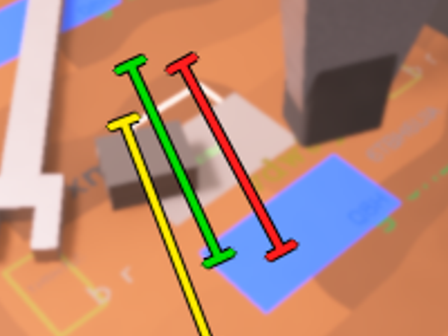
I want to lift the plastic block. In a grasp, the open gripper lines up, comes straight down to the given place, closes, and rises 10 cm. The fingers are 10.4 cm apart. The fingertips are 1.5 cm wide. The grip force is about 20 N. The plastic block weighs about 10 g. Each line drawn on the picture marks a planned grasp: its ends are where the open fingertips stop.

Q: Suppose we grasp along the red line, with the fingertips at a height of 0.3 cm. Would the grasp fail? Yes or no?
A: Yes
